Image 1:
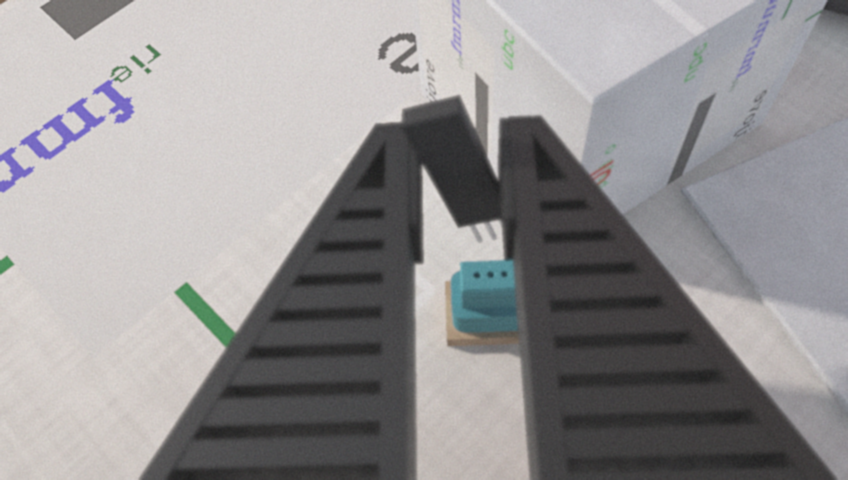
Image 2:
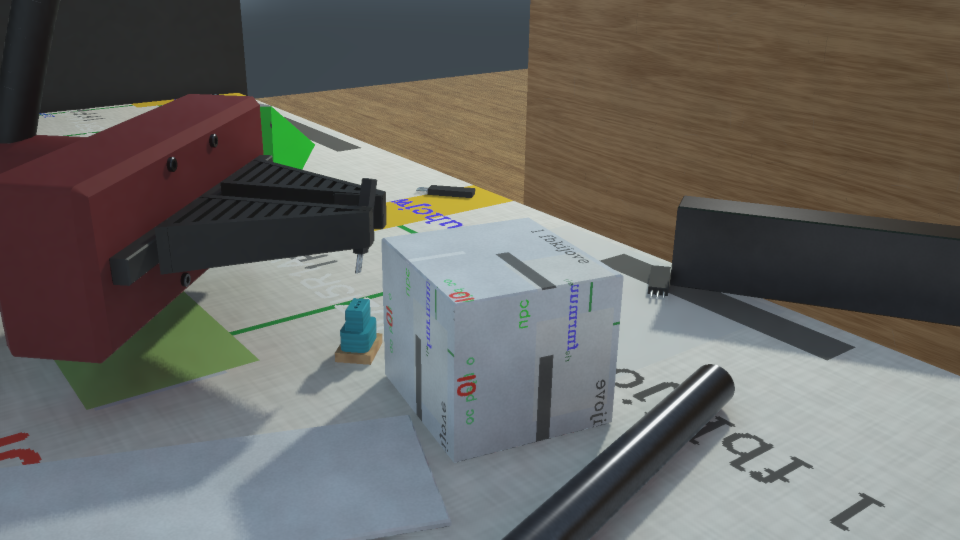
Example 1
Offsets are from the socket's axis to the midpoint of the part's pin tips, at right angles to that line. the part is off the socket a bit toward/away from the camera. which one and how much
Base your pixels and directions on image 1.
away, 0.8 mm

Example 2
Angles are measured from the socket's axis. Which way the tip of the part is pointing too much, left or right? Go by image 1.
It points too much to the right.

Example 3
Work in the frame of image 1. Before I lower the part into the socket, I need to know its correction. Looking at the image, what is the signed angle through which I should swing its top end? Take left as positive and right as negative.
-16°

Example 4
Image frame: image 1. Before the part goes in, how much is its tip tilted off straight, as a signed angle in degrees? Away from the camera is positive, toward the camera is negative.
-4°

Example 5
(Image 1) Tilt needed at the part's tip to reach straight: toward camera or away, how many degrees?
Away, 4°

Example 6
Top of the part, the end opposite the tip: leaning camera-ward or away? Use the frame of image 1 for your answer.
Away
